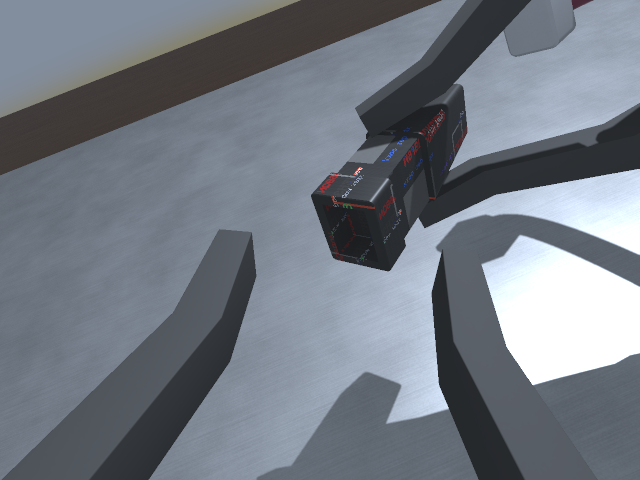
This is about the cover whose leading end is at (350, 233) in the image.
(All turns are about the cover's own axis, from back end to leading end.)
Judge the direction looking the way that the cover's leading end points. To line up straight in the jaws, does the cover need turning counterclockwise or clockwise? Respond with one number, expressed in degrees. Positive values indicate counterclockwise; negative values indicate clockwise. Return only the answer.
-20

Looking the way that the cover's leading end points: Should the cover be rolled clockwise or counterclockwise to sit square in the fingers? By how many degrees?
Clockwise, 20°
